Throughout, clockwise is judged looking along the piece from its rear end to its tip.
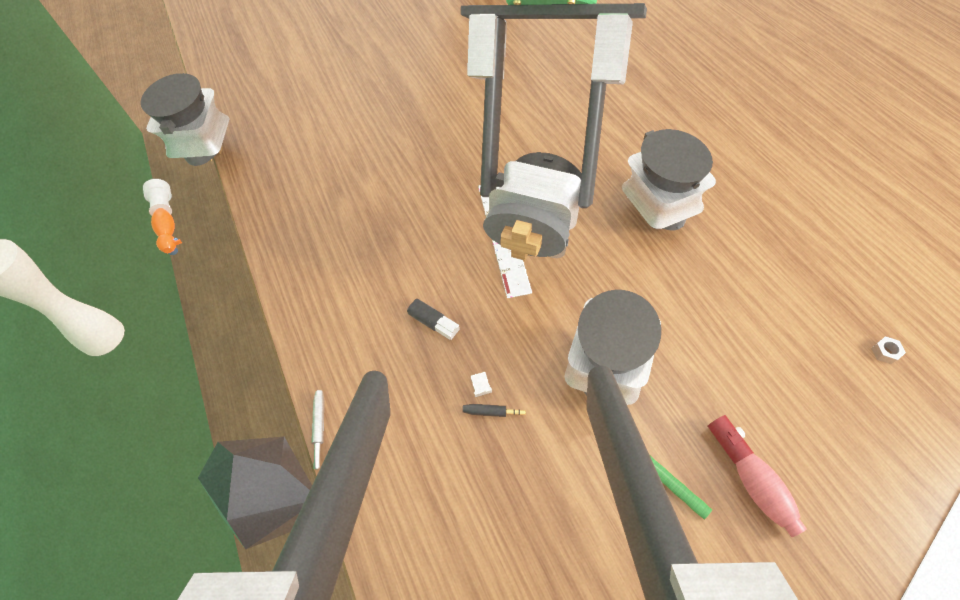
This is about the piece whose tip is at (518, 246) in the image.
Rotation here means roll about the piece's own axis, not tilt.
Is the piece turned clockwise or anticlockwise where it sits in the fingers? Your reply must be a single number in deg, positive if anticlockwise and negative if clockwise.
8.6
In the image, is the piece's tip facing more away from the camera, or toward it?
Toward
